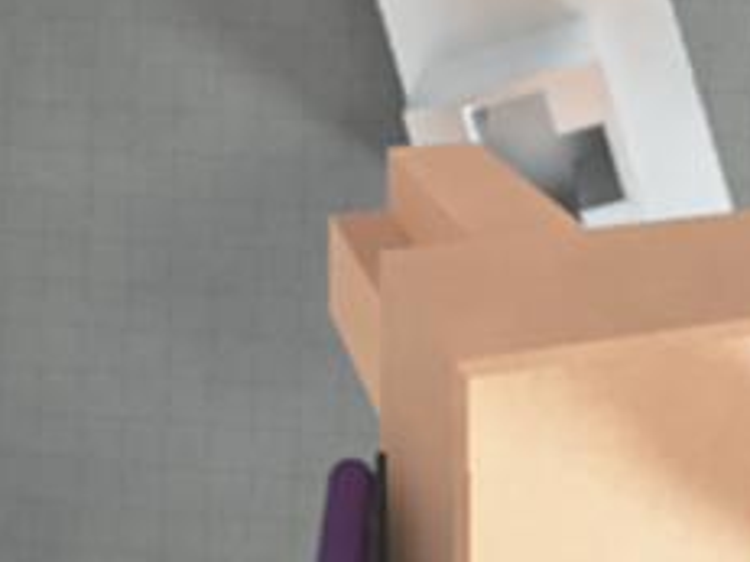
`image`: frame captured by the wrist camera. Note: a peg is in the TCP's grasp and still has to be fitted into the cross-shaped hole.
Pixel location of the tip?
(433, 251)
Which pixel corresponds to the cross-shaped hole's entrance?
(530, 186)
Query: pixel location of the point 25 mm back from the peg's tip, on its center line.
(482, 312)
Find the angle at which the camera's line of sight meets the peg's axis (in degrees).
25
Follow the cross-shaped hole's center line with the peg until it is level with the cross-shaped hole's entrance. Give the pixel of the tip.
(449, 168)
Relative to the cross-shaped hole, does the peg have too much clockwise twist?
Yes.
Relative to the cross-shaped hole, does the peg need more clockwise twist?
No.
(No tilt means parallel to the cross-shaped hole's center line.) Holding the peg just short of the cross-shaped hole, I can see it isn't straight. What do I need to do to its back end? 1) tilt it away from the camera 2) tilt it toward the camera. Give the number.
1
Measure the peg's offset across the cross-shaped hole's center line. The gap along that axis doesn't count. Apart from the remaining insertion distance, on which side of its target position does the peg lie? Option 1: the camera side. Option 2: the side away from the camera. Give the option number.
1
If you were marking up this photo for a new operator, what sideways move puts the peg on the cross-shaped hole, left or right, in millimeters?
Right, 16.6 mm
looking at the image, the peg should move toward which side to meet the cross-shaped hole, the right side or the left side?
the right side
